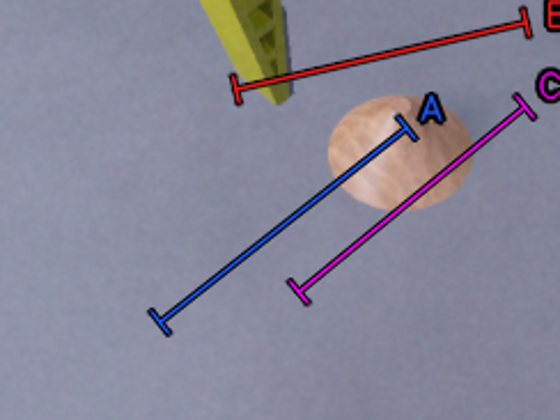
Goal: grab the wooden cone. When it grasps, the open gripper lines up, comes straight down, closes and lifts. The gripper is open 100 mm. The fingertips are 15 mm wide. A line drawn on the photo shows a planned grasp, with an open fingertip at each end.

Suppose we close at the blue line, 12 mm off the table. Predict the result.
A finger hits the wooden cone on the way in.
